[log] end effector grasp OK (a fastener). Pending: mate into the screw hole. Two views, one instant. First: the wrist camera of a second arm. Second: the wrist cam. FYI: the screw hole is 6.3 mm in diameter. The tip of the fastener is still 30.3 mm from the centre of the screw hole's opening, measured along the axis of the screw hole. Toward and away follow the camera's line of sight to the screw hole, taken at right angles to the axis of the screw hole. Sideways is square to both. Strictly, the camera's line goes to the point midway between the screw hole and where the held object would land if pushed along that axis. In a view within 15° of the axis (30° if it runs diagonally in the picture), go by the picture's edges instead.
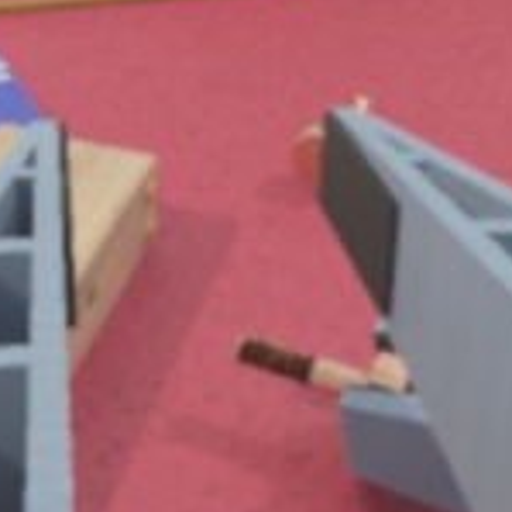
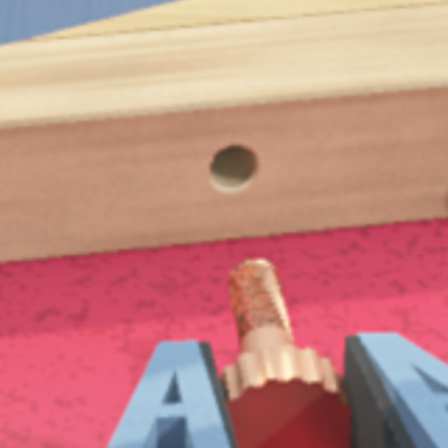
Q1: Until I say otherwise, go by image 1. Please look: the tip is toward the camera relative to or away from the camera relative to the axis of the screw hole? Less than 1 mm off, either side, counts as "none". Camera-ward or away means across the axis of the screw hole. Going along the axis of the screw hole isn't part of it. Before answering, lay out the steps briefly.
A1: Image 1: tip at (240, 346), screw hole at (91, 300)
Image 2: tip at (253, 280), screw hole at (233, 168)
Let g be the gap along the axis, d the offset away from image 1's camera, and s the offset downward in image 1
s ≈ 1.5 mm
In image 1 it looks 28.0 mm out along the axis: 0.96 g + 0.28 d = 28.0
In image 2 it looks 12.7 mm out along the axis: 0.51 g + 0.78 d + 0.37 s = 12.7
Solving: g = 30.4 mm, d = -4.3 mm
Answer: toward
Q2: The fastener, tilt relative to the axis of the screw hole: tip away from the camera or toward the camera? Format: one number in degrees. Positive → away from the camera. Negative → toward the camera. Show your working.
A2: If it were straight, the fastener would be seen about 82° from end-on
It's seen about 77° from end-on
Its back end leans 82 - 77 = 5° toward the camera, so its tip points away from the camera
Answer: 5
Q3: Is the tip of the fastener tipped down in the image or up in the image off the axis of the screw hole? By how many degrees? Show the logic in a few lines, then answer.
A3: Tip at (240, 346)
10 mm back along its center line: (293, 365)
If it were straight, that would be at (295, 360)
The difference has a component of 4.6 px down in the image
At about 5.72 px/mm, that's 4.6 / 5.72 = 0.8 mm
Its back end leans asin(0.8 / 10) = 5° that way, so its tip points up in the image
Answer: 5° up
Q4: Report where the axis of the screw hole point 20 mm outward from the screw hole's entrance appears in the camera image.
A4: (191, 325)
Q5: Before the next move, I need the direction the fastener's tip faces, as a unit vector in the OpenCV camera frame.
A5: [-0.87, -0.27, 0.42]
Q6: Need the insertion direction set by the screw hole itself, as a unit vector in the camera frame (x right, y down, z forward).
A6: [-0.92, -0.20, 0.34]
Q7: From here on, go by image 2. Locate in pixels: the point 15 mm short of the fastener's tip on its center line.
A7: (267, 354)
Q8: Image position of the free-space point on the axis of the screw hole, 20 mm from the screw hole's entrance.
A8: (267, 244)
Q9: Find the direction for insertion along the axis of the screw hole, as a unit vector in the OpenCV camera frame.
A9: [-0.13, -0.61, 0.79]
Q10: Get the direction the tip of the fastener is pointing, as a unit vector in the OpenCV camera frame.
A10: [-0.01, -0.62, 0.79]
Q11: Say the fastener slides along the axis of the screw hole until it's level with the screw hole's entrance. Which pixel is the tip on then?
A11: (202, 159)
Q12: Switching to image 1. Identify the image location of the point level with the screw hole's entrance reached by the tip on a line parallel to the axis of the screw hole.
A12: (83, 306)
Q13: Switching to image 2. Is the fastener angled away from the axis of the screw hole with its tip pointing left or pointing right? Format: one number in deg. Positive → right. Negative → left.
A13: 6
